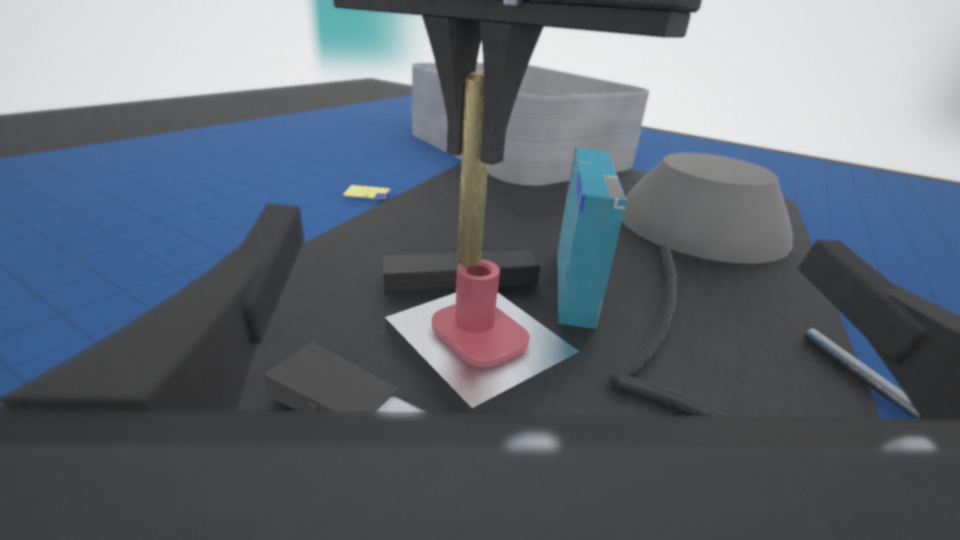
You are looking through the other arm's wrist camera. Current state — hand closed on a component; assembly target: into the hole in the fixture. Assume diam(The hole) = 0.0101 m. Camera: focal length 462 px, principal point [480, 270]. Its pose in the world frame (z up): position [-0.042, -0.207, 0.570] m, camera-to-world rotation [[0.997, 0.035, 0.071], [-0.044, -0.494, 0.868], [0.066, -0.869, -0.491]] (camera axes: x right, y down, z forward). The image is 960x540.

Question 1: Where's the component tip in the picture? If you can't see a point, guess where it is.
[468, 264]
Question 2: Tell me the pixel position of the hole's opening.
[478, 268]
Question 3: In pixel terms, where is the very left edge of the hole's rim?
[466, 268]
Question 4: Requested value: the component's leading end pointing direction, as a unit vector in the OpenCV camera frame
[-0.07, 0.87, 0.49]
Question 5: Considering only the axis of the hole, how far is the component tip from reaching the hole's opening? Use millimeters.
2.8 mm
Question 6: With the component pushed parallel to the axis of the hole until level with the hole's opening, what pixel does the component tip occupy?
[468, 269]
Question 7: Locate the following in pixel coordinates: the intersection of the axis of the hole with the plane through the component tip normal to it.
[478, 263]
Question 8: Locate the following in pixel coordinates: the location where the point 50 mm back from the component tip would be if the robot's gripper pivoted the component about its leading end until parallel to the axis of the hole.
[476, 141]
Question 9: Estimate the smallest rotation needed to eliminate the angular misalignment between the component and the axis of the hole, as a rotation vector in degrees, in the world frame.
[0, 0, 0]
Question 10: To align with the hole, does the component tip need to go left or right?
Right
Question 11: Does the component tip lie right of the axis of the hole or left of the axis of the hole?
Left
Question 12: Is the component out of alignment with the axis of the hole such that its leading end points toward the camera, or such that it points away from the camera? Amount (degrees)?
0°
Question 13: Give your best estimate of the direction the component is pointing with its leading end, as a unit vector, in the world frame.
[0.00, 0.00, -1.00]
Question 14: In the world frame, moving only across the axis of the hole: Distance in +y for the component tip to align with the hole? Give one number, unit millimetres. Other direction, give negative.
1.1
